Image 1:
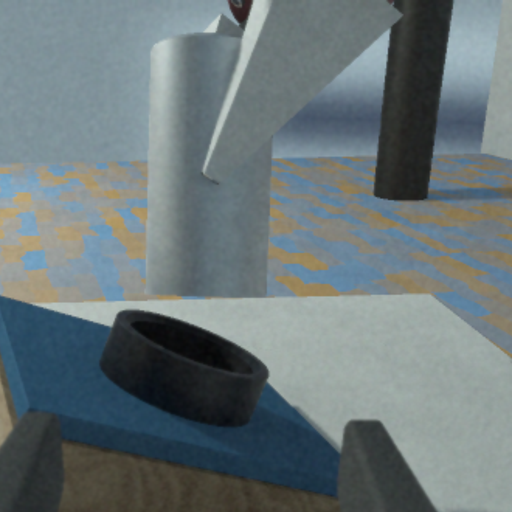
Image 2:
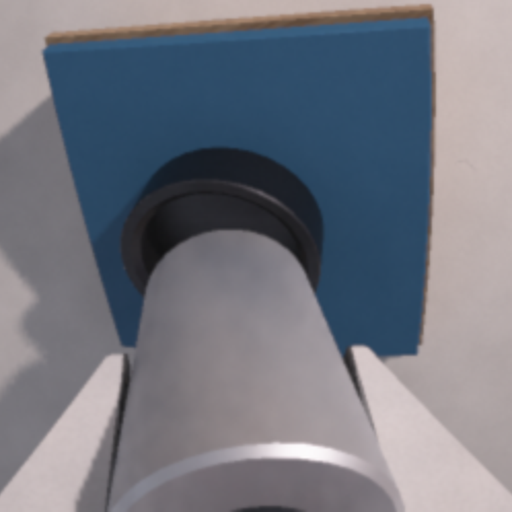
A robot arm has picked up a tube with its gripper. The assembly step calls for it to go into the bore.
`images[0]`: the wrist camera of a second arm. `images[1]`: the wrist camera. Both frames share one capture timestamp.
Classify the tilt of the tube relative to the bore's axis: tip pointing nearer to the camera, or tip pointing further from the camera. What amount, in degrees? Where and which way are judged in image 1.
Nearer, 8°
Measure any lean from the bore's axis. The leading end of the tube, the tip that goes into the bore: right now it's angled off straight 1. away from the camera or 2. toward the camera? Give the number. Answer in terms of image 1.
2
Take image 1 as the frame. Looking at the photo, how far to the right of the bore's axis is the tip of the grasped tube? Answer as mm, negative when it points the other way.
-2.0
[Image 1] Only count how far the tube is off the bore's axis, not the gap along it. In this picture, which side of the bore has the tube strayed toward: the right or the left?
It has strayed toward the left.
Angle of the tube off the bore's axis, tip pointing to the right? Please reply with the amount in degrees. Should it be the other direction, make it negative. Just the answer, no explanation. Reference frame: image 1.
+20
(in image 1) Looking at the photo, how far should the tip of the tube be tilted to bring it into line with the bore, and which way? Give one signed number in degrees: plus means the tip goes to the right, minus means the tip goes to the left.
-20°
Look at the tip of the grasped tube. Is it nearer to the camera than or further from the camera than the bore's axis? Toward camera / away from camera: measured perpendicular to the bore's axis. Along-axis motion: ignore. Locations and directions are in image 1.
Further
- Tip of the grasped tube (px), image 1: (205, 295)
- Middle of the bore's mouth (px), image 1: (194, 342)
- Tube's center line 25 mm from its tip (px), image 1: (208, 214)
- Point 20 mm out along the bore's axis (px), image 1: (218, 282)
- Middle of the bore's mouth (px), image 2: (217, 266)
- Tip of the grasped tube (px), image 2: (228, 305)
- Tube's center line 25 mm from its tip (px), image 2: (234, 363)
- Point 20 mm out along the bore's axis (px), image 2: (199, 321)
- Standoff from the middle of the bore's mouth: 14.0 mm
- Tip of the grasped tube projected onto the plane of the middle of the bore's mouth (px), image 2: (238, 267)
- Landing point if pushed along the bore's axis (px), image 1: (189, 336)
